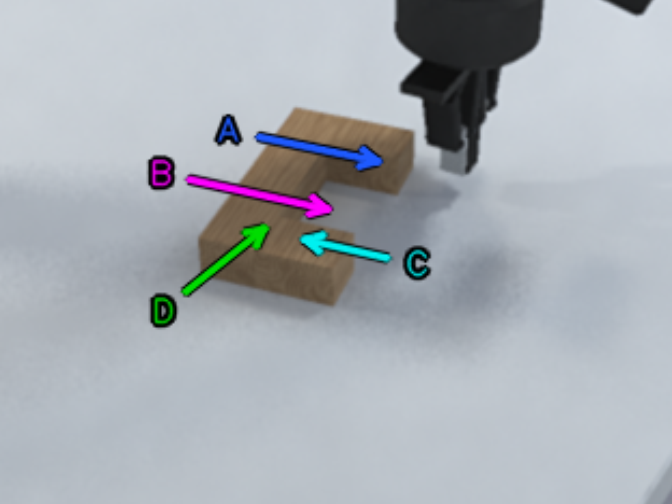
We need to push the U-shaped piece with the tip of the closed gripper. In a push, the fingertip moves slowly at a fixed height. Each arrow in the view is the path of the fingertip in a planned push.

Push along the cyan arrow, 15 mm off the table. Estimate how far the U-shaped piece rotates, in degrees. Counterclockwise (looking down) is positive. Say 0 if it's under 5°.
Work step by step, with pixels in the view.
The push goes from (387, 258) to (304, 239).
In the view, it goes mostly left.
The center of mass is at (301, 197). Projected to the push's height, it's at (300, 192).
The push's line passes below the center of mass.
Pushing left, below the center of mass, turns it clockwise.
Answer: -20
